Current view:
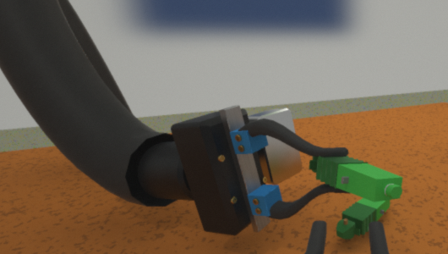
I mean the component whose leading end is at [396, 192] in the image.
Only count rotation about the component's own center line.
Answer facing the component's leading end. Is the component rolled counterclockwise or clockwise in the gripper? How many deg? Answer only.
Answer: 19° clockwise
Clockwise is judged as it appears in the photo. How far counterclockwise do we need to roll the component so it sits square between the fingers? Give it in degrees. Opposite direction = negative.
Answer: 19
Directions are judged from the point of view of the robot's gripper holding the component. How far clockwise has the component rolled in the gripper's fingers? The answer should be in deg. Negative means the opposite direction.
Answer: -19
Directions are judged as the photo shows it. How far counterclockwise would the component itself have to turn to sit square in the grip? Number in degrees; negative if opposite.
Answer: 19
